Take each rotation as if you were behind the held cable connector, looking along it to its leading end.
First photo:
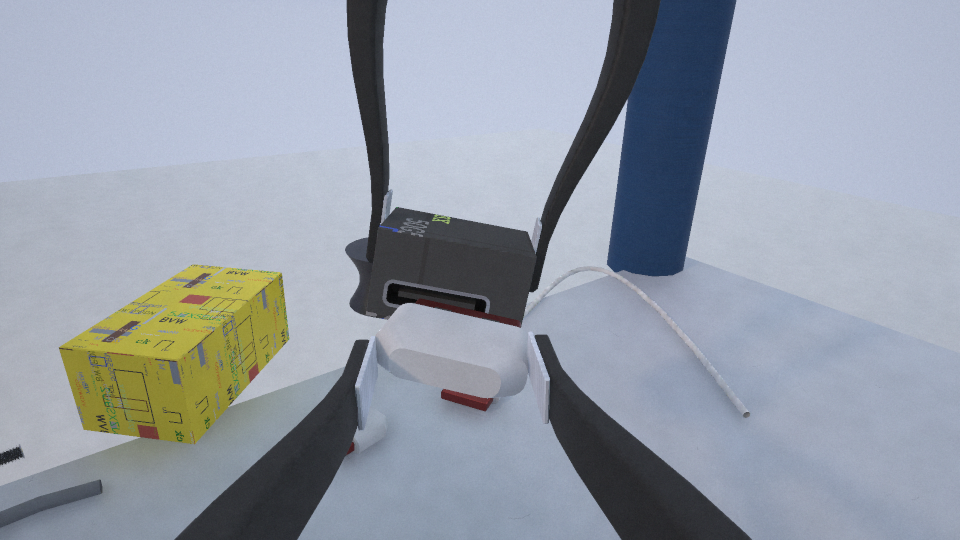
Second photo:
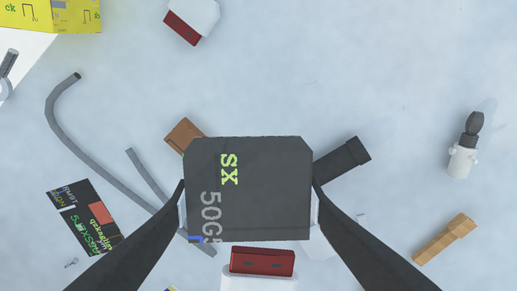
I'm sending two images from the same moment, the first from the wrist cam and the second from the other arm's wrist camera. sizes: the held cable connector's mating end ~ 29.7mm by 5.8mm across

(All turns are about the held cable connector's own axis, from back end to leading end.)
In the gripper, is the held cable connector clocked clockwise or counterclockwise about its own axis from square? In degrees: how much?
Clockwise, 11°
